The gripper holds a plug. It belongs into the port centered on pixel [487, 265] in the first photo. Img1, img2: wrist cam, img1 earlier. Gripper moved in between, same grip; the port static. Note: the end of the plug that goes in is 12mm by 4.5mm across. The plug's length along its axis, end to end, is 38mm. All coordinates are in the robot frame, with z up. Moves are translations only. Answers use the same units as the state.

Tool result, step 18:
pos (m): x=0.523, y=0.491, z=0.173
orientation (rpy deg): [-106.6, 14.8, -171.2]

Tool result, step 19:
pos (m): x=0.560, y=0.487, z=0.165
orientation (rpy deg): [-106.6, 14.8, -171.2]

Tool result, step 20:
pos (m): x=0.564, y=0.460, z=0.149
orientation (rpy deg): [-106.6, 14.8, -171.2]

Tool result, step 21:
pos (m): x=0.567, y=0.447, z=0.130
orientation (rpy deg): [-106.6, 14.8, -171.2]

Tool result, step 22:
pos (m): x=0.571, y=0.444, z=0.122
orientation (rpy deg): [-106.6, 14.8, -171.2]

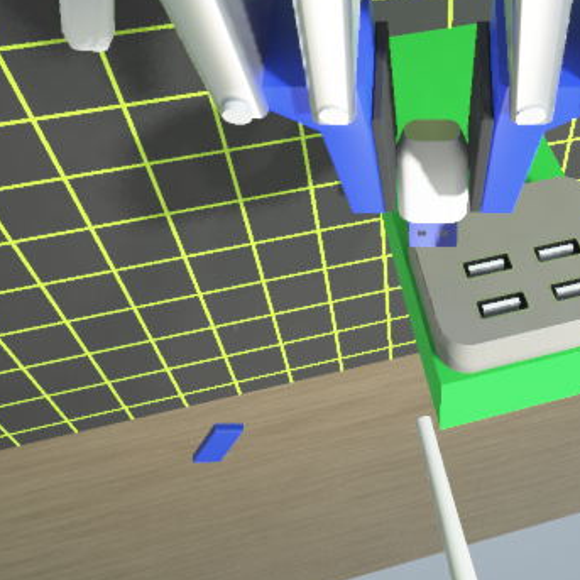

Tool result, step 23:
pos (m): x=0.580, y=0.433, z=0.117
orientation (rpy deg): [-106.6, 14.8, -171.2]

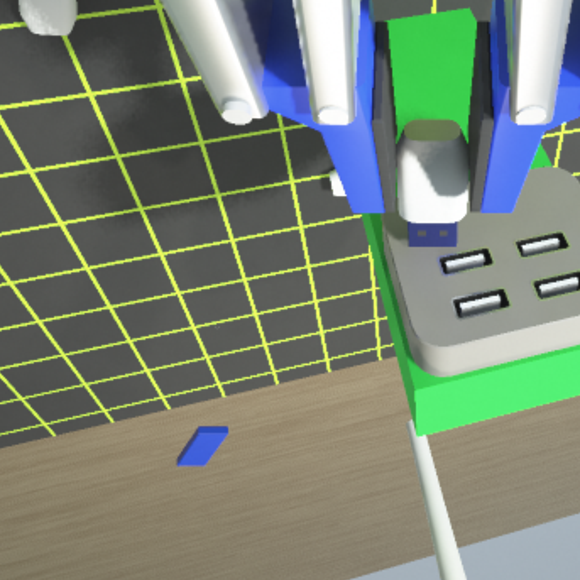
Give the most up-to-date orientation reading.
[-106.6, 14.8, -171.2]
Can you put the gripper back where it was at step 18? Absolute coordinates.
x=0.523, y=0.491, z=0.173
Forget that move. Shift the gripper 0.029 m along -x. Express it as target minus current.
x=-0.029, y=0.000, z=0.000
